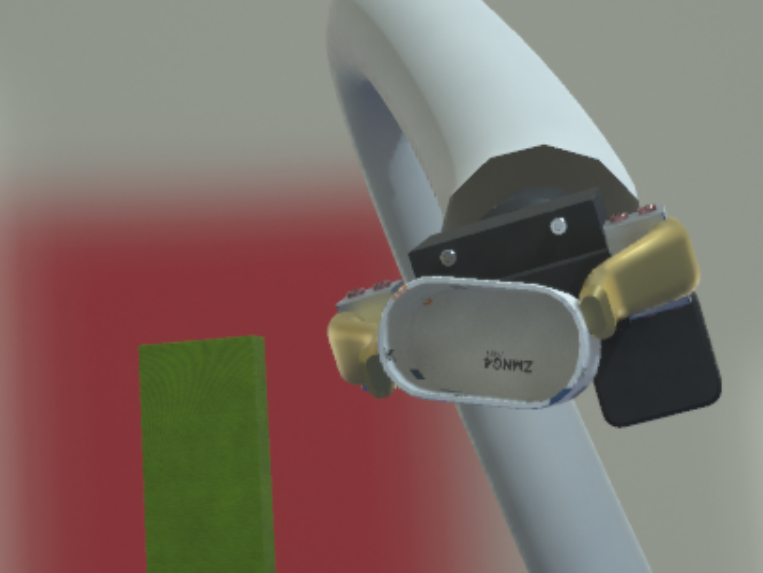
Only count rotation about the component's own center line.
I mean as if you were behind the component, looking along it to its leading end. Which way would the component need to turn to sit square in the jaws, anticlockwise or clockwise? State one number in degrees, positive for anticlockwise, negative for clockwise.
-20.1
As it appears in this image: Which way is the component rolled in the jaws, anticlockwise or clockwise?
clockwise
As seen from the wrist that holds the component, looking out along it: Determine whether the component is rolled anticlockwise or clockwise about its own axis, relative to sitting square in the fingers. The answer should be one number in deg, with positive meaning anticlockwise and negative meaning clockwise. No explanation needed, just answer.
20.1
